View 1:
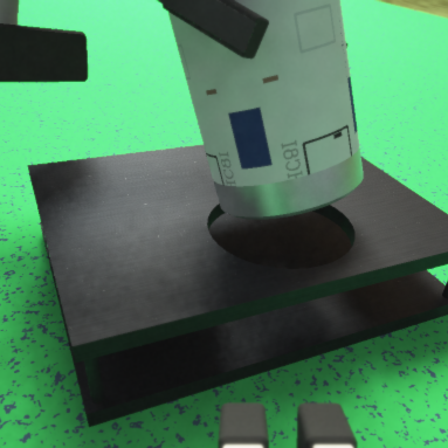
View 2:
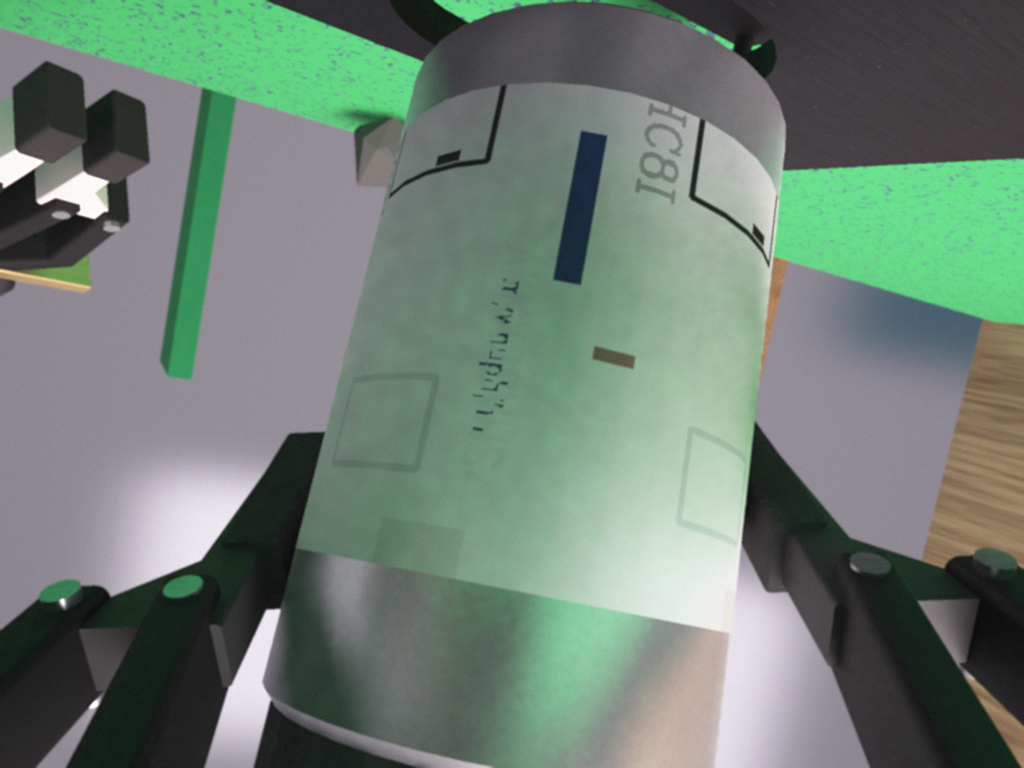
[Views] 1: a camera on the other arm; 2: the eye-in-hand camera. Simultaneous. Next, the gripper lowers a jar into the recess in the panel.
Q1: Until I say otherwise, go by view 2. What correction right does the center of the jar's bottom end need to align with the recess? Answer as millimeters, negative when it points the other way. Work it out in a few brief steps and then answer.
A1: Leading end at (595, 128), recess at (578, 39)
Gap along the axis ≈ 14.4 mm
Pushed straight in, it lands at (611, 46)
Its miss has a component of 34.0 px right
Scale that way ≈ 5.68 px/mm
Offset = 34.0 / 5.68 = 6.0 mm
So: -6.0
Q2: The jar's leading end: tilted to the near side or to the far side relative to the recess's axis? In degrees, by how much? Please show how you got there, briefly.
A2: If it were straight, the jar would be seen about 76° from end-on
It's seen about 56° from end-on
Its rear end leans 76 - 56 = 20° to the near side, so its leading end points to the far side
So: 20 degrees to the far side
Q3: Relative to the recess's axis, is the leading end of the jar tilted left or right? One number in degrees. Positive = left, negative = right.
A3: 1
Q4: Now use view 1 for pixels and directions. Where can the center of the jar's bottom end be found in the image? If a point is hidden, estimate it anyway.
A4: (290, 192)
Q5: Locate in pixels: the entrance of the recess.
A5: (281, 225)
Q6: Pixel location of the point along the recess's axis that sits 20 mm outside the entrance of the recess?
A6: (286, 185)
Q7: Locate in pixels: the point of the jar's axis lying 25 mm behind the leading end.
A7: (279, 137)
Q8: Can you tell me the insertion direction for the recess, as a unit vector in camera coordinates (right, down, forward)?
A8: [-0.06, 0.80, 0.60]
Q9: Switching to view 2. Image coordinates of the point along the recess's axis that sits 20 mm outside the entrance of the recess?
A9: (555, 153)
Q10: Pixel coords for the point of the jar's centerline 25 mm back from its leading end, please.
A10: (571, 256)
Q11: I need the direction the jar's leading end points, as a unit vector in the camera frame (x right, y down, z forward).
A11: [0.19, -0.95, 0.25]
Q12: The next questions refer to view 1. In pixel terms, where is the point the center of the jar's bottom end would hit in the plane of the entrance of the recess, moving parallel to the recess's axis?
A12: (286, 219)
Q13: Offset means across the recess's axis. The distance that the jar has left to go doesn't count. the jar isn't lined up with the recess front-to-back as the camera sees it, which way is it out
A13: back, away from the camera
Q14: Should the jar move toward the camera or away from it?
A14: toward
